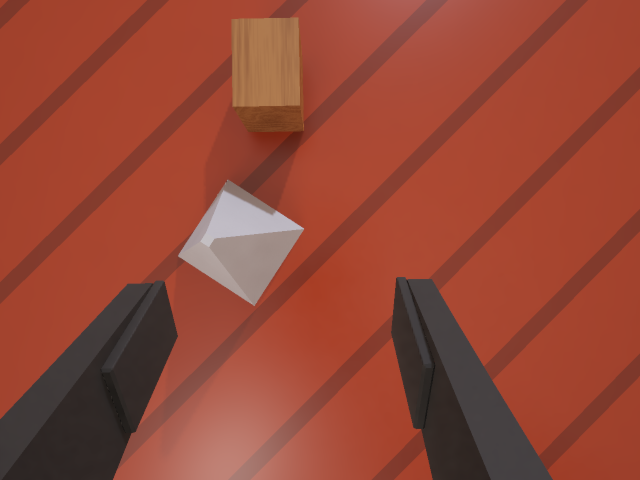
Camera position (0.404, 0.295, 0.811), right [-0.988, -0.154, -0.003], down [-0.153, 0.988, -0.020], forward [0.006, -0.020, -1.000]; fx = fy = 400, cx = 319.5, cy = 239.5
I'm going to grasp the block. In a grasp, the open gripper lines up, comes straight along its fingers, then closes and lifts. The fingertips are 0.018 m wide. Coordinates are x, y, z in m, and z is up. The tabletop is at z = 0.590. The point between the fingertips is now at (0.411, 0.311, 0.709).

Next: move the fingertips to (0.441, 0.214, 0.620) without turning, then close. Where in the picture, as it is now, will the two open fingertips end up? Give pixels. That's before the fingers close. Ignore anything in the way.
(214, 71) and (330, 69)

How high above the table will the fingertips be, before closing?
0.030 m

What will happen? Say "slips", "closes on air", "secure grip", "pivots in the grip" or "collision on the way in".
secure grip

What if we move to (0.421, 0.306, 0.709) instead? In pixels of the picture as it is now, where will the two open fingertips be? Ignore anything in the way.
(136, 281) and (357, 278)

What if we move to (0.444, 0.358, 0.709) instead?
(16, 472) and (238, 469)

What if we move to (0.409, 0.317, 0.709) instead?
(179, 333) and (400, 330)

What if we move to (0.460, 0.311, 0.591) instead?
(165, 262) and (267, 261)
